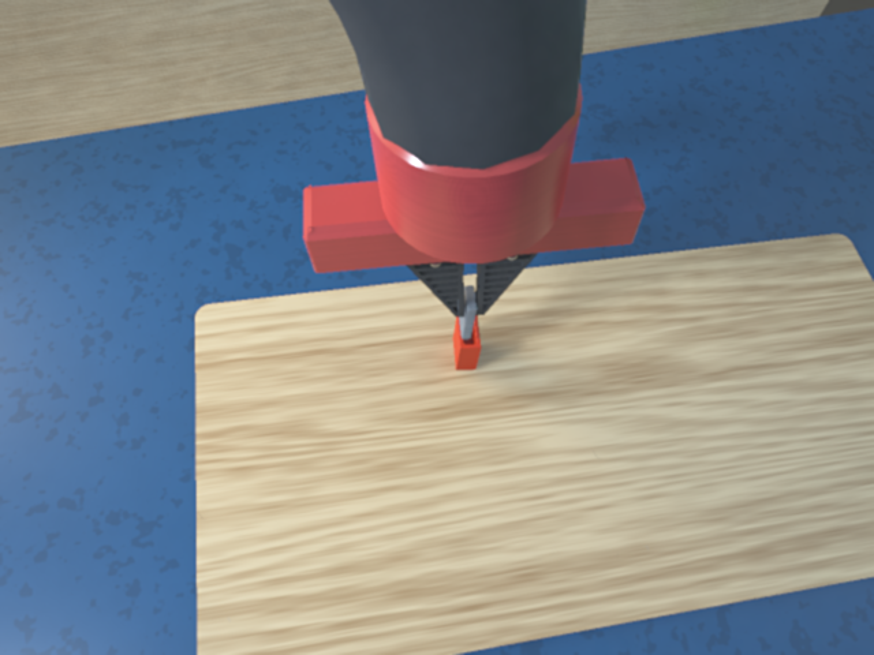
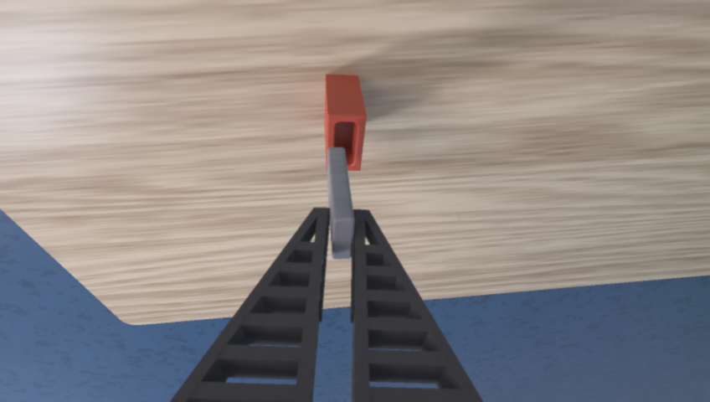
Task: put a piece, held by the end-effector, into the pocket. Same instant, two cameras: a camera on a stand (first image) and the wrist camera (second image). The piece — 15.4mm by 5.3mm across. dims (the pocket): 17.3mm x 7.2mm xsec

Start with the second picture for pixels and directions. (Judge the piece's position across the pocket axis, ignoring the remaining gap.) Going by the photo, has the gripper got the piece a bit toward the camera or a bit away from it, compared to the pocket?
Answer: A bit away from the camera, 1.9 mm.
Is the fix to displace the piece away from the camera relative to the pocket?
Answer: No
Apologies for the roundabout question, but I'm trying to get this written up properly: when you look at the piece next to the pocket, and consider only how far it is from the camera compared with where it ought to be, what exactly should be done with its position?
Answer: Move it closer to the camera
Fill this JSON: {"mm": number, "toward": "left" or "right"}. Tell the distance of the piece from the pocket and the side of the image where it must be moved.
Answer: {"mm": 3.7, "toward": "right"}
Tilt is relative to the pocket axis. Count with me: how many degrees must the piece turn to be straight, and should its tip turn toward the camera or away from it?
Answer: 2 degrees, toward the camera.
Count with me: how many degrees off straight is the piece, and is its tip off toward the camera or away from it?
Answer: 2 degrees, away from the camera.
